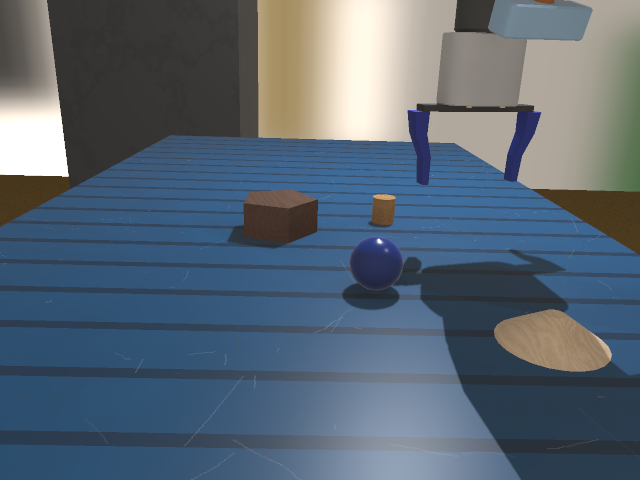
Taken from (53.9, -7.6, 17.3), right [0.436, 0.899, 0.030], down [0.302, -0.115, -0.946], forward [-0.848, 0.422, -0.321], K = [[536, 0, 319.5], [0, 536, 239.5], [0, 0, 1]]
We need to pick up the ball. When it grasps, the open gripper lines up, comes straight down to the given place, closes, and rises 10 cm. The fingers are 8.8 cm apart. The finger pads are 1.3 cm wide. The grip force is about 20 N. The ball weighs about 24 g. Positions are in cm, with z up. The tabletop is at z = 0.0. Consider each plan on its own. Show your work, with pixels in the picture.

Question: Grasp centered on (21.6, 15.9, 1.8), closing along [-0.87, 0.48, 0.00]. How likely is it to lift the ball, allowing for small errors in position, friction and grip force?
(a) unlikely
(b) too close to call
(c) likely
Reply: Open fingertips: (408, 291) and (398, 249)
Their height above the table: 1.8 cm
Way in: clear.
The fingers overlap it by 1.8 cm from their tips.
They meet a corner or a slope.
That's too steep for friction to hold.
Answer: a

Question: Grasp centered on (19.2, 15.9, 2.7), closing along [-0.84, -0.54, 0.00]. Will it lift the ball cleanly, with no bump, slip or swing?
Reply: Open fingertips: (341, 238) and (439, 259)
Their height above the table: 2.7 cm
Way in: clear.
The fingers overlap it by 0.7 cm from their tips.
They meet a corner or a slope.
That's too steep for friction to hold.
Answer: No

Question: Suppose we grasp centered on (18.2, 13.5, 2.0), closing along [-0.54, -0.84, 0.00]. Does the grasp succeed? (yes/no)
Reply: Open fingertips: (303, 252) and (410, 259)
Their height above the table: 2.0 cm
Way in: clear.
The fingers overlap it by 2.0 cm from their tips.
They only catch its edge, so the first finger pushes it aside.
Answer: no

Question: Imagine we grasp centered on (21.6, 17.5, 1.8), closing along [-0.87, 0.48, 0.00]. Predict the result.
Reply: Open fingertips: (426, 287) and (413, 247)
Their height above the table: 1.8 cm
Way in: clear.
Between the pads: nothing. They close 0.7 cm to the side of it.
Answer: The fingers miss it, and close on air.

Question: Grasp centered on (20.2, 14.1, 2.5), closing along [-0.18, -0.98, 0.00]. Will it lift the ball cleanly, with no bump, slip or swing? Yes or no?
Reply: Open fingertips: (322, 260) and (426, 253)
Their height above the table: 2.5 cm
Way in: clear.
The fingers overlap it by 1.7 cm from their tips.
Width at the pads: 4.0 cm
Once gripped, the pads press on it about 10° from head-on.
Weight: about 24 g
Center of mass: (376, 263), 0.3 cm horizontally from the middle of where it's gripped
The pads can hold that.
Answer: Yes

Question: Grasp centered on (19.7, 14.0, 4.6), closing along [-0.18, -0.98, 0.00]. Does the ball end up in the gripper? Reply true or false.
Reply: Open fingertips: (318, 233) and (423, 227)
Their height above the table: 4.6 cm
Way in: clear.
Between the pads: nothing. They close 0.4 cm short of it.
Answer: false
